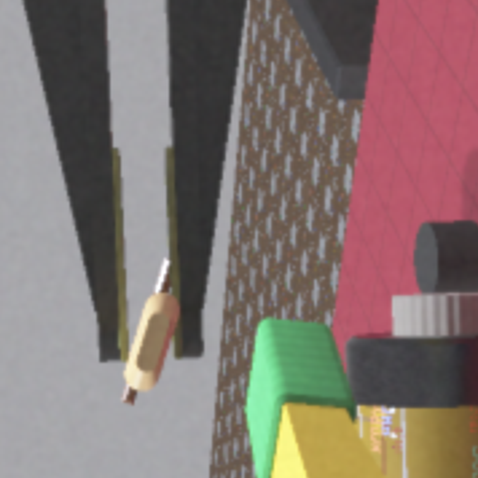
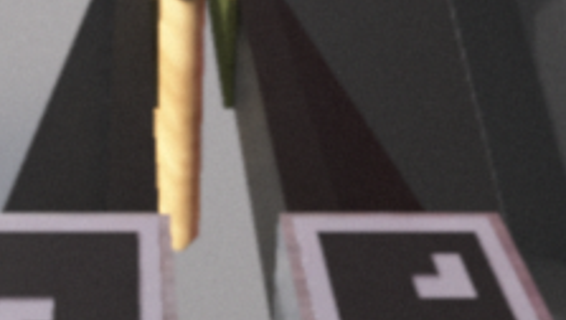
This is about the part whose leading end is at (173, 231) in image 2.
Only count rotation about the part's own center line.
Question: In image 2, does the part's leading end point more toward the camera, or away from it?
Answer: Away
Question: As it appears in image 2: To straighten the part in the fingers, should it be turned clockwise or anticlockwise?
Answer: Clockwise
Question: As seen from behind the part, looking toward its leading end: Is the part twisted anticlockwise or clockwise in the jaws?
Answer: Anticlockwise
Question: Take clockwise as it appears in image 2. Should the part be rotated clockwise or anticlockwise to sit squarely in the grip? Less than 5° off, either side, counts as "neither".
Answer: Clockwise
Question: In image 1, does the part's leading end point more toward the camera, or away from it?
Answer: Toward
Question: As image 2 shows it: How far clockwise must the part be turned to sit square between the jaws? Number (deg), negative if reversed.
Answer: 19.7
